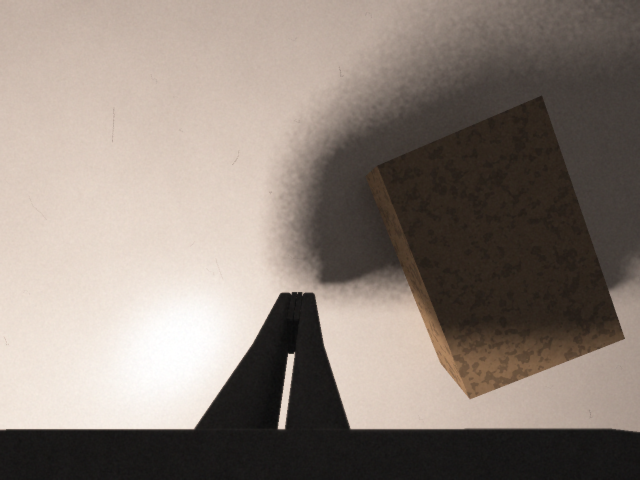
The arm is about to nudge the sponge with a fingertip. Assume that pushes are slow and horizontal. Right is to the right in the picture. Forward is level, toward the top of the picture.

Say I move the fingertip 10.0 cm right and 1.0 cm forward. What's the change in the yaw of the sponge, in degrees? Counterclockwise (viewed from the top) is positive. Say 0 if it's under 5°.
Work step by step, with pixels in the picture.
The push goes from (297, 307) to (529, 285).
In the picture, it goes mostly right.
The center of mass is at (483, 250). Projected to the push's height, it's at (492, 252).
The push's line passes below the center of mass.
Pushing right, below the center of mass, turns it counterclockwise.
Answer: 34

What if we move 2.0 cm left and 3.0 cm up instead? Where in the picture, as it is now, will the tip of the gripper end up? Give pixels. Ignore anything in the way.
(229, 336)

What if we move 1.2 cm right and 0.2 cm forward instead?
(324, 302)
